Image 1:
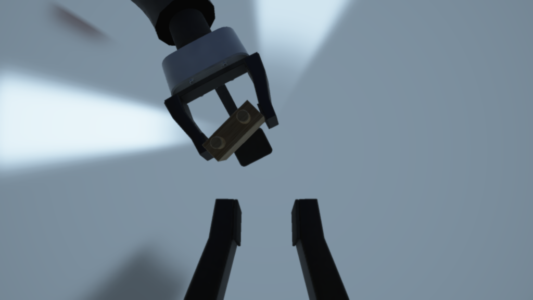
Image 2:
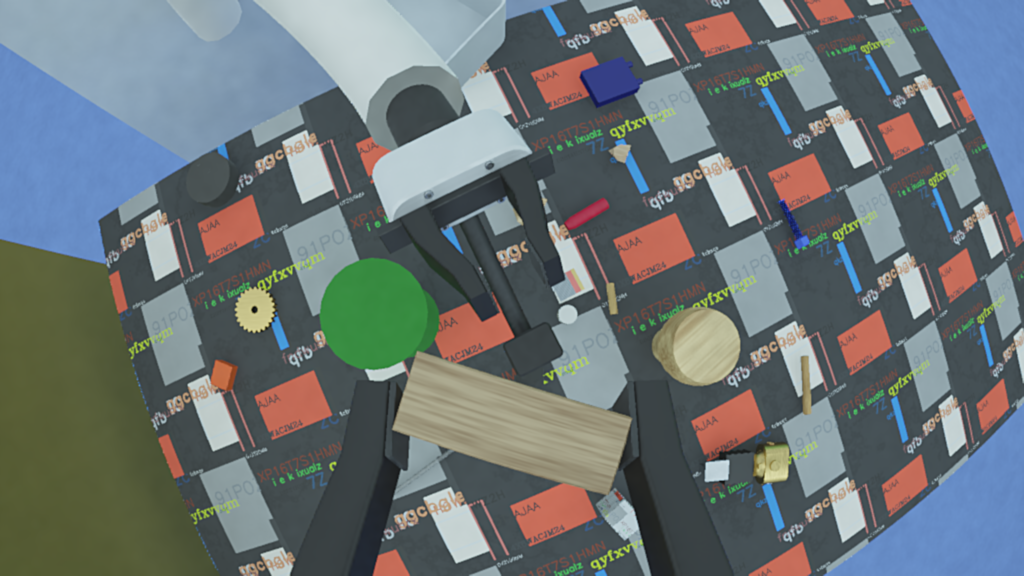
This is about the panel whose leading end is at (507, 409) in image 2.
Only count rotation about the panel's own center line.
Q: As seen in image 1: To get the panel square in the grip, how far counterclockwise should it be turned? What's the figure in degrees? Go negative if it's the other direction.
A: -17
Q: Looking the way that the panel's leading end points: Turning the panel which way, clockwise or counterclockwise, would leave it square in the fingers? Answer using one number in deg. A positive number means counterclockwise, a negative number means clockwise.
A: 17
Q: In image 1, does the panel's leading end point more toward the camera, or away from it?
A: toward
